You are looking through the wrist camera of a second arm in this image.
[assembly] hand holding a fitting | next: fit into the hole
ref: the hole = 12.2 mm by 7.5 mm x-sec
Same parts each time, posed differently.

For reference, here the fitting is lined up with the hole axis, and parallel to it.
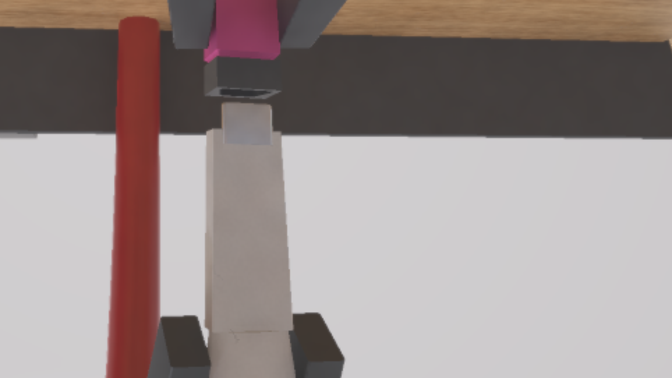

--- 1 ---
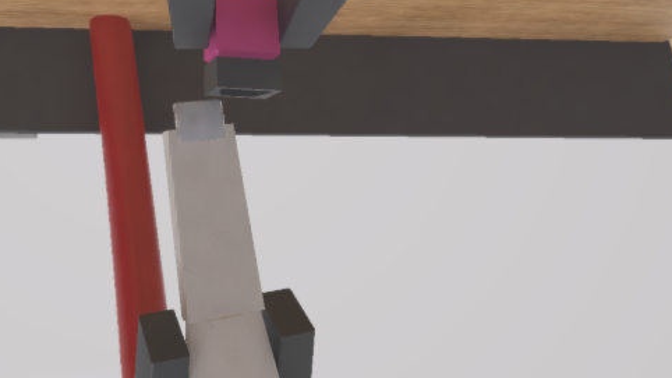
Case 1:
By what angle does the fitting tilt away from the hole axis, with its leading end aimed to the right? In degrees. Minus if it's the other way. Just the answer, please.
-8
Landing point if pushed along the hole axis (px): (194, 96)

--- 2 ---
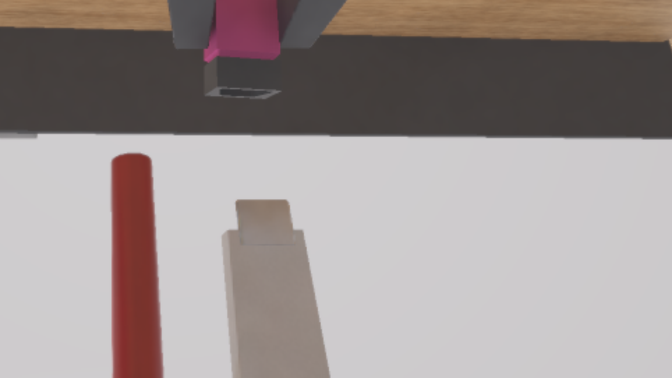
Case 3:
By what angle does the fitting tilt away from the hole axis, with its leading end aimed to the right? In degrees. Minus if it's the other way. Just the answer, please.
-5
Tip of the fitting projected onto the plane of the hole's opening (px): (254, 89)

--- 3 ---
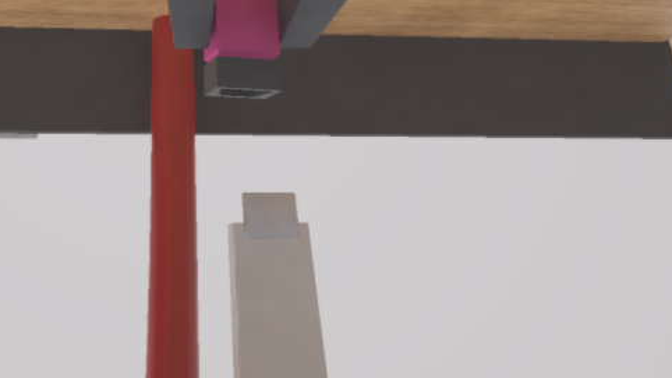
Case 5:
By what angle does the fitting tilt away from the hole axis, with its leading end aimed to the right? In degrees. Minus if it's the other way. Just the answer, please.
-3
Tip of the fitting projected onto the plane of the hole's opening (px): (261, 91)

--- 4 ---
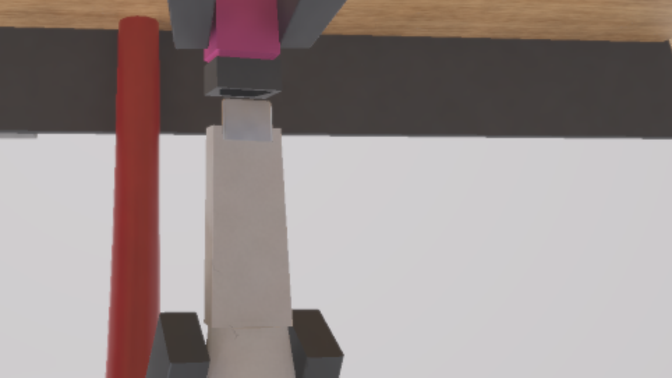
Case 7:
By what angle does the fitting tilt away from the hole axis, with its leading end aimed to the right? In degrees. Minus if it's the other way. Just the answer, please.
0
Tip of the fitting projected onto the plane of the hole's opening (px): (242, 93)

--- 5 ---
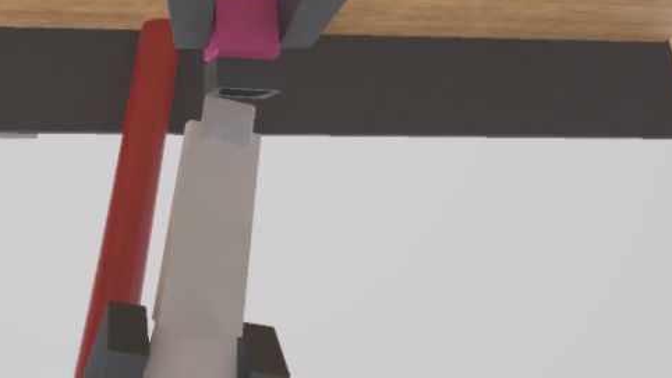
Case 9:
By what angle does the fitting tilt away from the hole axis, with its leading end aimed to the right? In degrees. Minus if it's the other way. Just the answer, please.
9
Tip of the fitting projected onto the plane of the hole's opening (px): (226, 90)

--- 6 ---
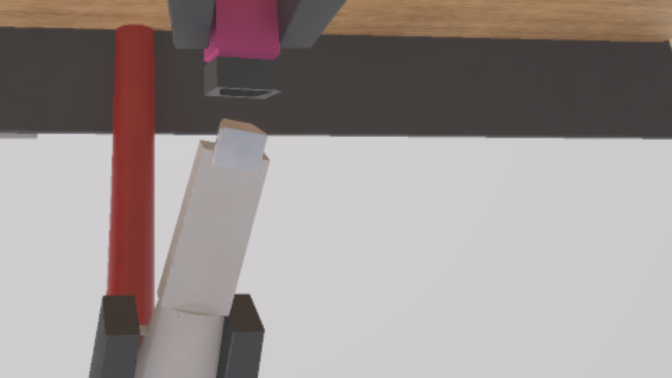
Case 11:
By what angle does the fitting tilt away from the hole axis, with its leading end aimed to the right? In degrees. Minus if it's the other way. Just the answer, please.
16
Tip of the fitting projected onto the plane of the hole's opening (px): (240, 95)

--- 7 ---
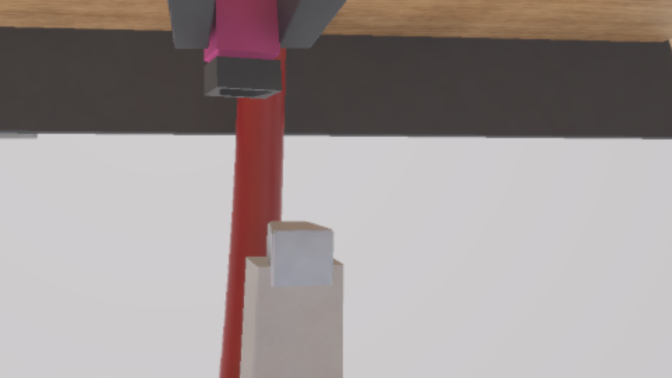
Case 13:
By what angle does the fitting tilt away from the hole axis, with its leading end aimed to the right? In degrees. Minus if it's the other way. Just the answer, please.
4
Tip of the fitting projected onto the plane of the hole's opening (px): (287, 68)
